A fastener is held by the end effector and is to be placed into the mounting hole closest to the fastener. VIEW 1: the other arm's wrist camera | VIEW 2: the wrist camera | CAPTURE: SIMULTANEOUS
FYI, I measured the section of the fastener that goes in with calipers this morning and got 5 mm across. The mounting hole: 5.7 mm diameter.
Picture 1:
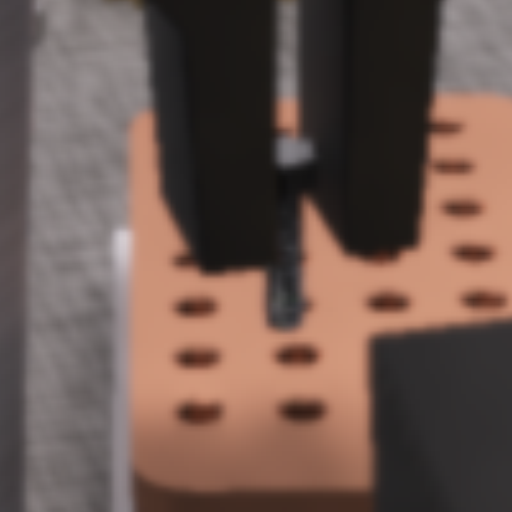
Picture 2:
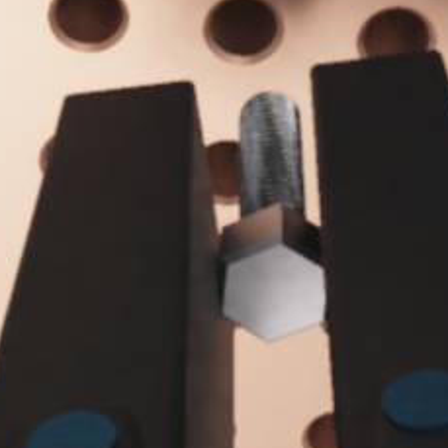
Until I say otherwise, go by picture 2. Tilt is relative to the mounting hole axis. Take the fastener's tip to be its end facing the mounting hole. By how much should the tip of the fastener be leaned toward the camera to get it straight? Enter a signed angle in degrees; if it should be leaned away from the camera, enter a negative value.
2°
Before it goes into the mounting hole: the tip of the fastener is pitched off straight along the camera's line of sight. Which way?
Away from the lens
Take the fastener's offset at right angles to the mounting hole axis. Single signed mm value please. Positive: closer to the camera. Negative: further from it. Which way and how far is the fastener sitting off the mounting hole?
-1
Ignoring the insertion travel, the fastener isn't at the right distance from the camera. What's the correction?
Bring it closer to the camera.
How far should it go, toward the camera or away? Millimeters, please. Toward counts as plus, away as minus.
+1 mm
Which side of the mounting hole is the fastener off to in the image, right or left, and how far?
Right, 2 mm
